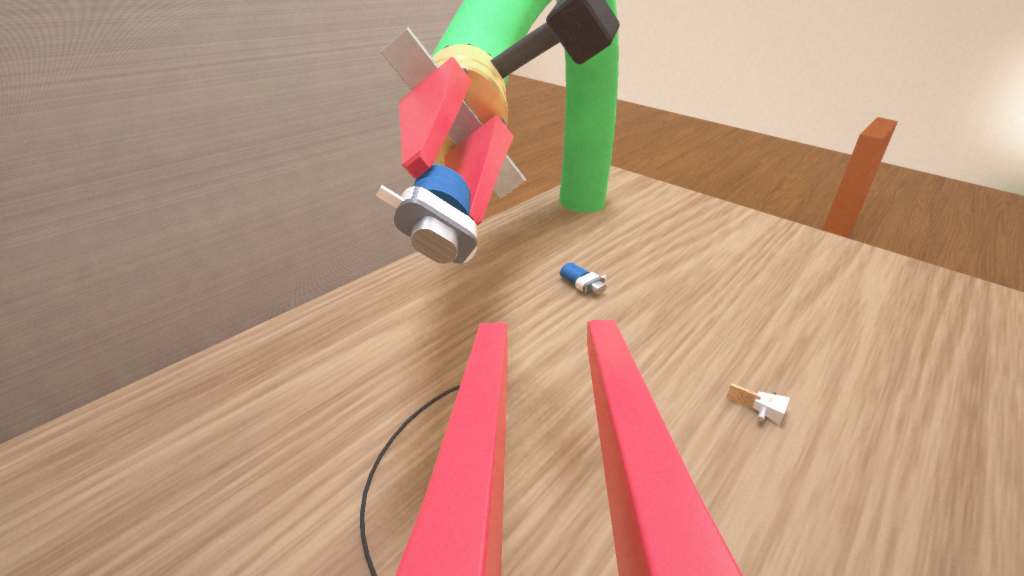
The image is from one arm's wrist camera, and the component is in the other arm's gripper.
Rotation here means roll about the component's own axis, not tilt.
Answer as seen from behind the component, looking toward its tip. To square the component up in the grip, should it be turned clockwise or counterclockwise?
Counterclockwise
